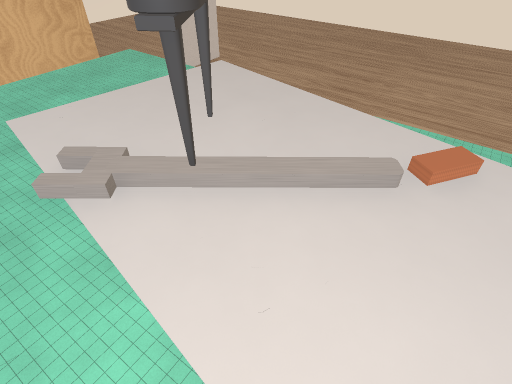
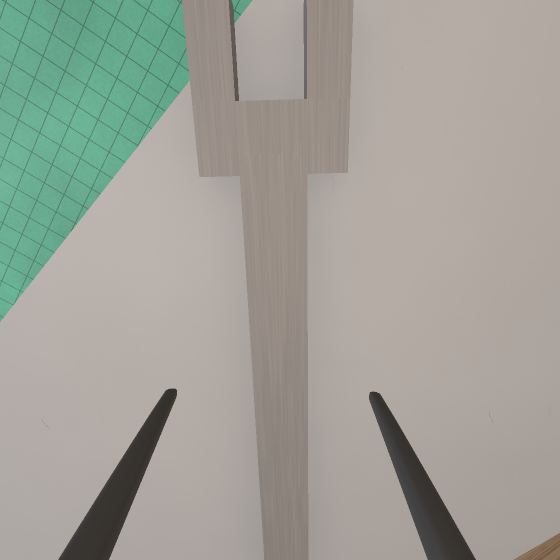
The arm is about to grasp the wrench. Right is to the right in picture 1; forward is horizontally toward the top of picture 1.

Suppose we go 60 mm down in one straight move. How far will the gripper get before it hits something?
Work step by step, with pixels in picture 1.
Path of the gripper's tip: (202, 137) to (209, 196)
Height above the table: 41 mm to -19 mm
After 41 mm, a finger hits the table at (215, 157).
Answer: About 41 mm
